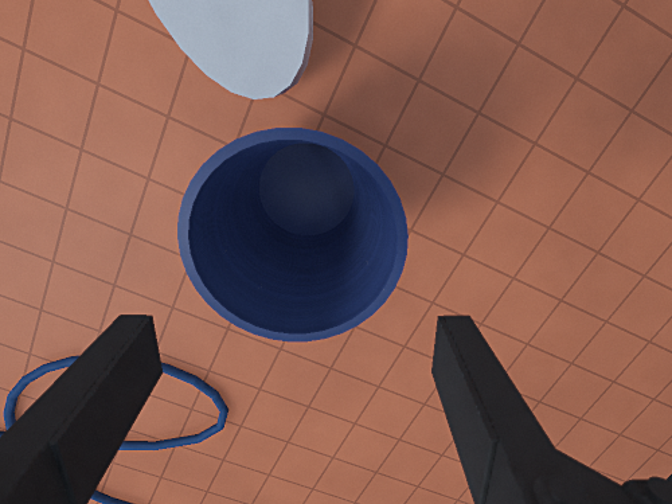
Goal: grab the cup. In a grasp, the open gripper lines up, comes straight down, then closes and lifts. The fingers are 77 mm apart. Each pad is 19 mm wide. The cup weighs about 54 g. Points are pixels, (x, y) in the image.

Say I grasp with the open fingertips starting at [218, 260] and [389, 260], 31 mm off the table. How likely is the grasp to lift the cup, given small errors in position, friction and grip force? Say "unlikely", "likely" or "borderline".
borderline
